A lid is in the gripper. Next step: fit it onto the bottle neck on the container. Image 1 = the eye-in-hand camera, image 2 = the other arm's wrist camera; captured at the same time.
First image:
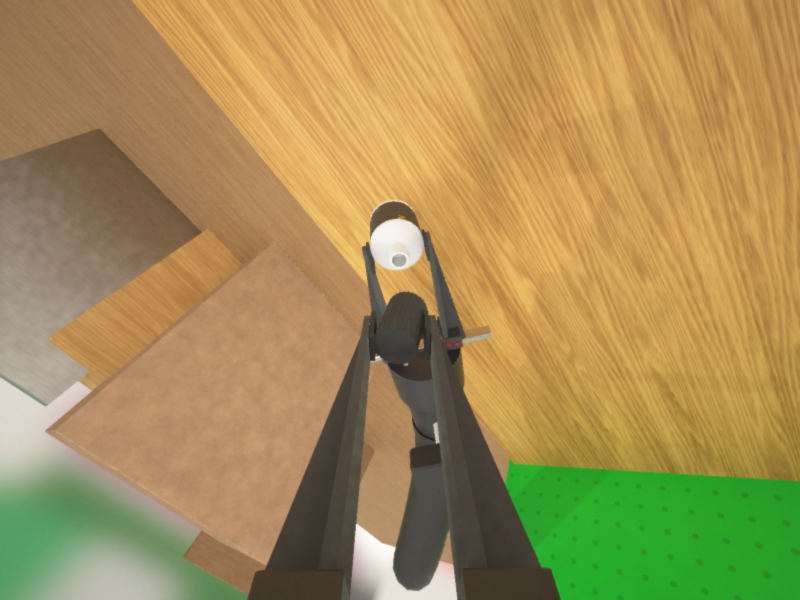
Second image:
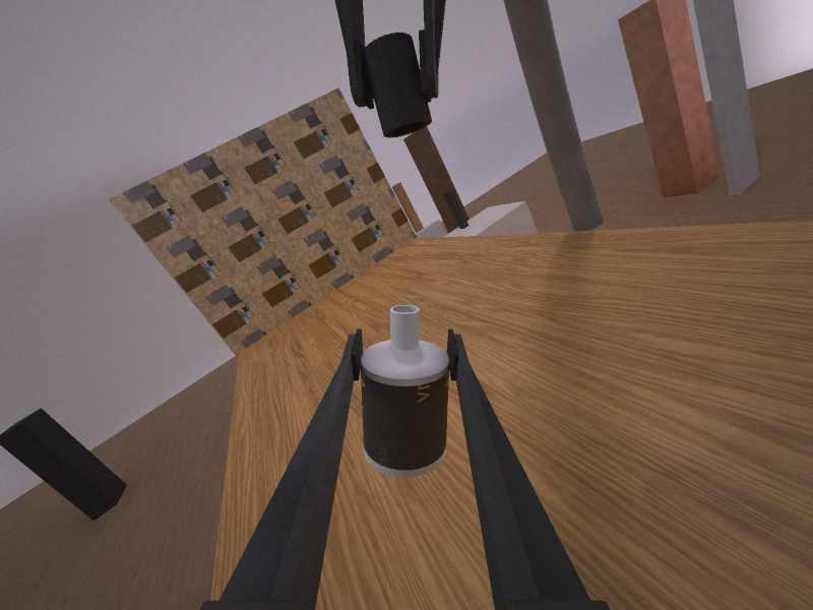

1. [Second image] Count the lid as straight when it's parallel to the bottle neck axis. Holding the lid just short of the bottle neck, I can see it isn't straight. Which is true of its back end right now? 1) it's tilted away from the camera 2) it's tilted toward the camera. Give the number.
1
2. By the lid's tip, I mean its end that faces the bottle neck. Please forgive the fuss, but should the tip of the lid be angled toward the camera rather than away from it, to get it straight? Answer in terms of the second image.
No
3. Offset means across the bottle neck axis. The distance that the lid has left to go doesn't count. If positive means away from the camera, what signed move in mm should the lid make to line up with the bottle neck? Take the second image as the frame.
-9.5 mm
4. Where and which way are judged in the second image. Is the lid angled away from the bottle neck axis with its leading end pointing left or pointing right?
right
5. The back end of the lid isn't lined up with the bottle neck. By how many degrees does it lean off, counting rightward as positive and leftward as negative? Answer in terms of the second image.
-16°
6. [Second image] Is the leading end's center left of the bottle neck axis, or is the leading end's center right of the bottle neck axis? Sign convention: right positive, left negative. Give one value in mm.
1.1
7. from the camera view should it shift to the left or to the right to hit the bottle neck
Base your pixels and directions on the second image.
to the left
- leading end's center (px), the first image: [407, 308]
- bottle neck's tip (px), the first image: [399, 260]
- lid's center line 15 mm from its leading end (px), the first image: [401, 326]
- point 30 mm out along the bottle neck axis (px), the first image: [402, 283]
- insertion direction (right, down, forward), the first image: [-0.07, -0.54, 0.84]
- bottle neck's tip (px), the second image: [404, 309]
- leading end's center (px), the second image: [407, 128]
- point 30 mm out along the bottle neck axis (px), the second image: [404, 237]
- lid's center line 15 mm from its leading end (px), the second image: [397, 87]
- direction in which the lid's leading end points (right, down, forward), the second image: [0.27, 0.94, 0.22]
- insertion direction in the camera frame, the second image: [0.00, 0.96, 0.29]
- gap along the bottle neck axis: 70.7 mm
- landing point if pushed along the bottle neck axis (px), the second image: [407, 302]
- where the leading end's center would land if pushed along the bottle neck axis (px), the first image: [398, 247]
